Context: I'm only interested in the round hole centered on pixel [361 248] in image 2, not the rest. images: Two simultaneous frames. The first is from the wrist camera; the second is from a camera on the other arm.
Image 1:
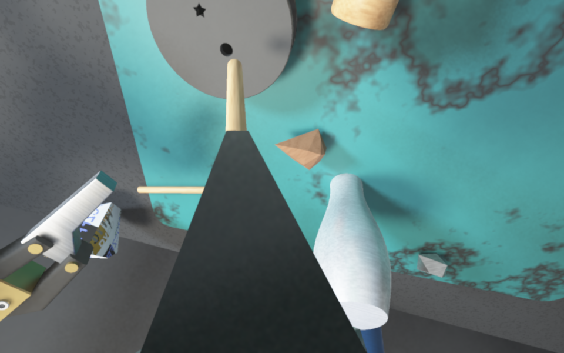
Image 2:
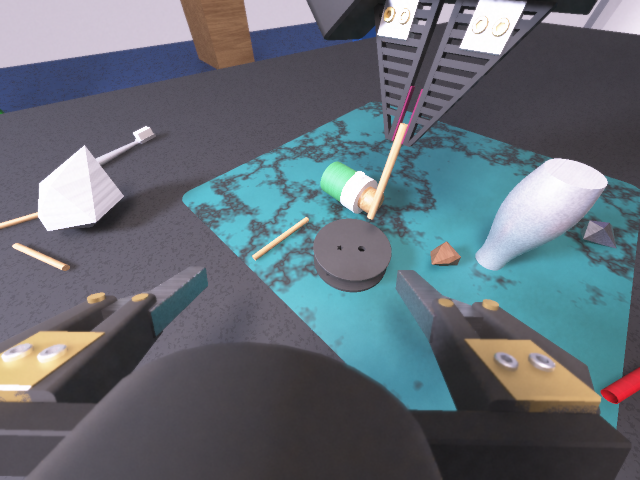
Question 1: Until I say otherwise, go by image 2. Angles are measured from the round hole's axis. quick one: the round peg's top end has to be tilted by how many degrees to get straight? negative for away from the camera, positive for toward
+14°

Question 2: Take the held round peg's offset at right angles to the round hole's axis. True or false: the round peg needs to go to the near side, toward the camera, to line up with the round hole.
True

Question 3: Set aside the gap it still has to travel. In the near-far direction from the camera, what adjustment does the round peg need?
Move it nearer the camera.

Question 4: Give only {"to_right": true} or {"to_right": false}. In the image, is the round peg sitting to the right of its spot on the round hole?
{"to_right": true}

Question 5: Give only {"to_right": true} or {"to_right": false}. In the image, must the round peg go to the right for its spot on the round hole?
{"to_right": false}

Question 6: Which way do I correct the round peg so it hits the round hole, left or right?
left

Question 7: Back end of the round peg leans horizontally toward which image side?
Right

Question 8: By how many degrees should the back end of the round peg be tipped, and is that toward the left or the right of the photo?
6°, toward the left.
